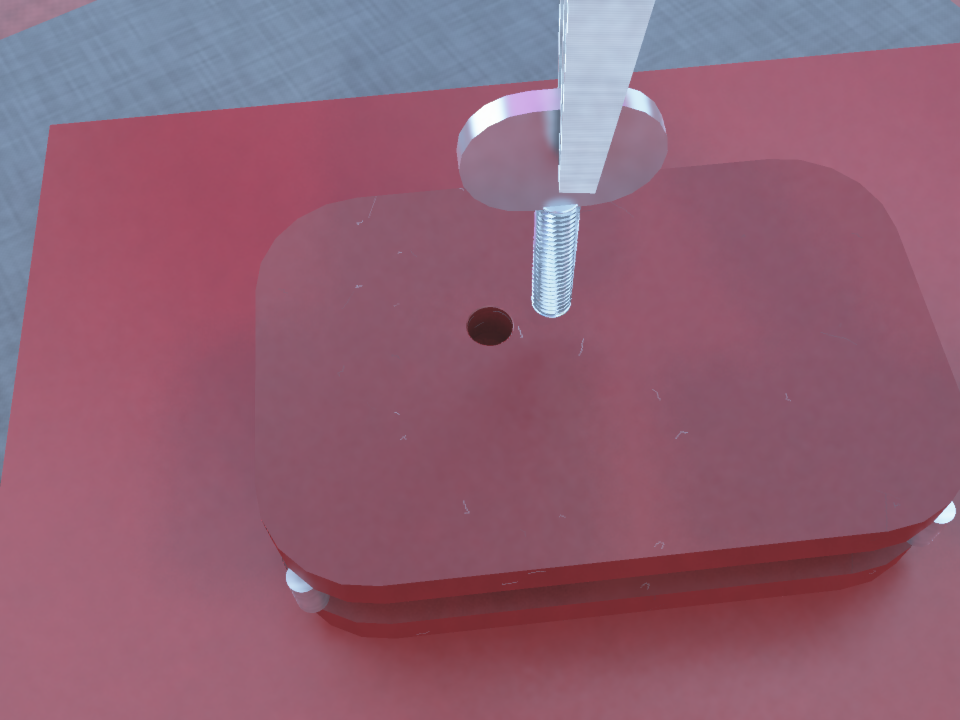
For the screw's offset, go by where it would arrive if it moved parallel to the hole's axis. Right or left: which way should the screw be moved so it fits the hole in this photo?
left
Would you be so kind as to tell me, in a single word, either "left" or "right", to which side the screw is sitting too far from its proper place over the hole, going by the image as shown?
right
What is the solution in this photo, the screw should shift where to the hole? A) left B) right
A
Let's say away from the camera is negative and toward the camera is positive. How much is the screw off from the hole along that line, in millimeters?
+1.8 mm
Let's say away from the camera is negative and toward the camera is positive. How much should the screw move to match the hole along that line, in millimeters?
-1.8 mm
